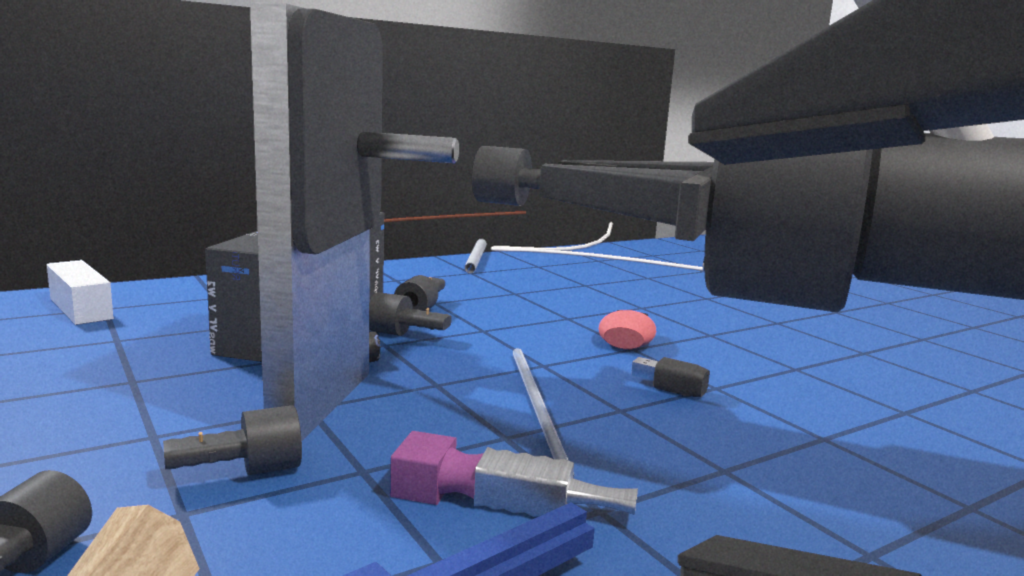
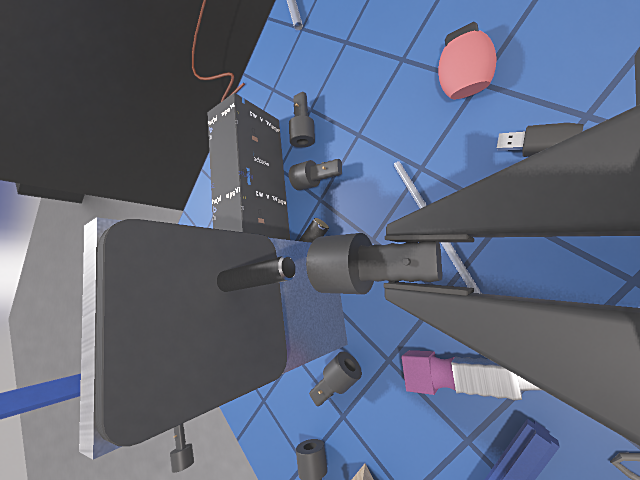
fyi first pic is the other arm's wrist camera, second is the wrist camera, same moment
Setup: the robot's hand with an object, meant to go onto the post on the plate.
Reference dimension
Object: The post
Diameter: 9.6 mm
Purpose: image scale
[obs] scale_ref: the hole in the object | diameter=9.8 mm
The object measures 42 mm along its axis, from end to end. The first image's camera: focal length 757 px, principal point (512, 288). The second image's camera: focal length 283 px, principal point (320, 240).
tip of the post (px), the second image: (288, 267)
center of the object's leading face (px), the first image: (481, 173)
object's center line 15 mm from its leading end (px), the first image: (518, 177)
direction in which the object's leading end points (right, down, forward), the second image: [-0.82, 0.08, 0.57]
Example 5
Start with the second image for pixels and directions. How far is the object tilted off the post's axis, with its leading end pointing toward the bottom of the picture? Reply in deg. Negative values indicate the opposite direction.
-8
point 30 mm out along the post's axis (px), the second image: (358, 252)
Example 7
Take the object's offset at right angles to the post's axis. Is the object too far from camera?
Yes
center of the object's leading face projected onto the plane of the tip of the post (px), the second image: (302, 268)
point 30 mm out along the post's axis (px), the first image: (533, 156)
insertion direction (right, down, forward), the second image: [-0.81, 0.22, 0.55]
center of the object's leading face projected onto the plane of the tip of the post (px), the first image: (455, 171)
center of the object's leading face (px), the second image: (322, 264)
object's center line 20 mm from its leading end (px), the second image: (371, 263)
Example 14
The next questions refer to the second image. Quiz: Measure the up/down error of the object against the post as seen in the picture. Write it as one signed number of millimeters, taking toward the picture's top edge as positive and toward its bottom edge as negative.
-1.6 mm
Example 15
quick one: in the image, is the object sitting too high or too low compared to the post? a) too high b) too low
b
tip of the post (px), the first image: (456, 150)
